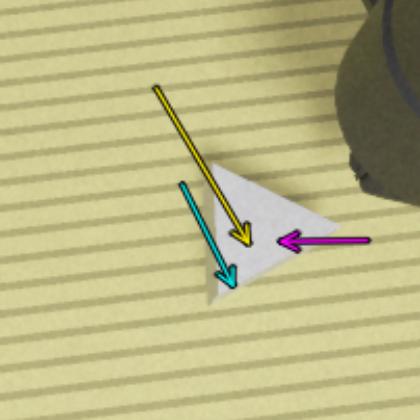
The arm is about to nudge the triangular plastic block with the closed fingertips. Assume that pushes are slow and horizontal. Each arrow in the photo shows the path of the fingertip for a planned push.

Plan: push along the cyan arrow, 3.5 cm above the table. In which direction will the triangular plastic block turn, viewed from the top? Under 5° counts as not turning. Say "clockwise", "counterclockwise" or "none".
counterclockwise
